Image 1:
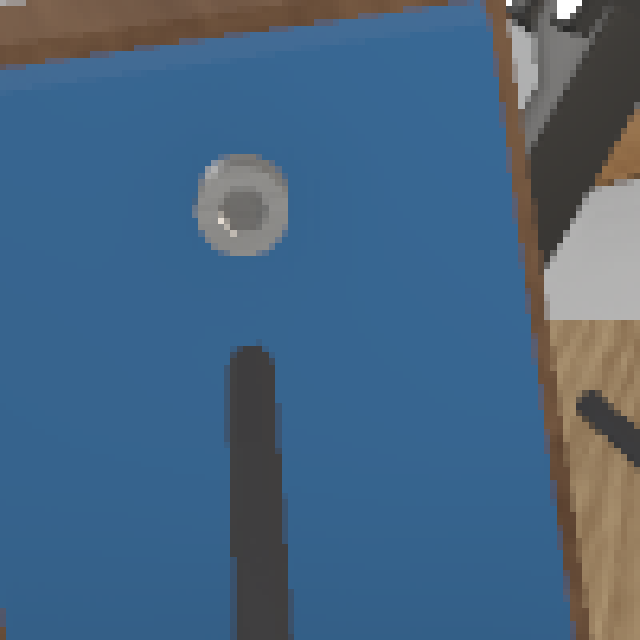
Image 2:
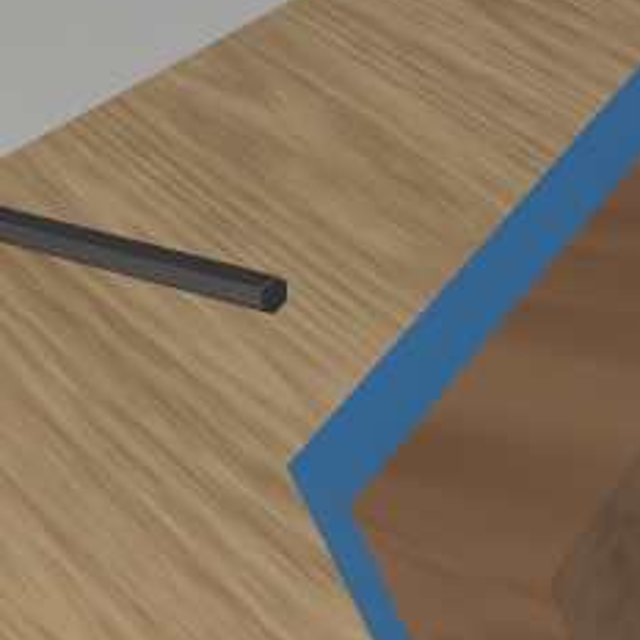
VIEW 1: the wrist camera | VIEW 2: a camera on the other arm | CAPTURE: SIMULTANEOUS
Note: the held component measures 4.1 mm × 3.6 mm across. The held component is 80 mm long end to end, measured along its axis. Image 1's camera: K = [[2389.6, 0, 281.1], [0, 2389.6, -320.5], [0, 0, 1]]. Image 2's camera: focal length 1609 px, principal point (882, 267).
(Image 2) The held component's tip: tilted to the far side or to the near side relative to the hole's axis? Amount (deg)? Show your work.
Tip at (275, 295)
30 mm back along its center line: (62, 240)
If it were straight, that would be at (53, 220)
The difference has a component of 15.2 px to the far side
At about 7.43 px/mm, that's 15.2 / 7.43 = 2.0 mm
Its rear end leans asin(2.0 / 30) = 4° that way, so its tip points to the near side
Answer: near side, 4°

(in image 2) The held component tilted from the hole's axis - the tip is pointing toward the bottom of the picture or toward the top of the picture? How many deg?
up, 3°

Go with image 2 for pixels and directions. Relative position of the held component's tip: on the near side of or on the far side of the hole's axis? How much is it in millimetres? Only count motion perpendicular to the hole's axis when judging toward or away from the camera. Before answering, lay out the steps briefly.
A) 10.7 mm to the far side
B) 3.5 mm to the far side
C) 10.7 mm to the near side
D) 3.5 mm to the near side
Image 2: tip at (275, 295), hole at (486, 338)
Image 1: tip at (250, 363), hole at (242, 211)
Let g be the gap along the axis, d the offset away from image 2's camera, and s the offset downward in image 2
s ≈ 2.4 mm
In image 2 it looks 20.8 mm out along the axis: 0.85 g - 0.52 d = 20.8
In image 1 it looks 12.8 mm out along the axis: 0.33 g + 0.85 d + 0.42 s = 12.8
Solving: g = 26.6 mm, d = 3.5 mm
Answer: B

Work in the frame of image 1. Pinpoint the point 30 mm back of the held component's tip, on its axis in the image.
(259, 558)

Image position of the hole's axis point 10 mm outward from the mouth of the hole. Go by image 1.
(242, 248)

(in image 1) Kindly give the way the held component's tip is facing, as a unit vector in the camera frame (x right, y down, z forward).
[-0.04, -0.20, 0.98]

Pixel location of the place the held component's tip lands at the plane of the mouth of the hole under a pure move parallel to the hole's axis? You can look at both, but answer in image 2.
(496, 369)

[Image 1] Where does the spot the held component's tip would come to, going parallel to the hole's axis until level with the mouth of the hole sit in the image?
(249, 253)
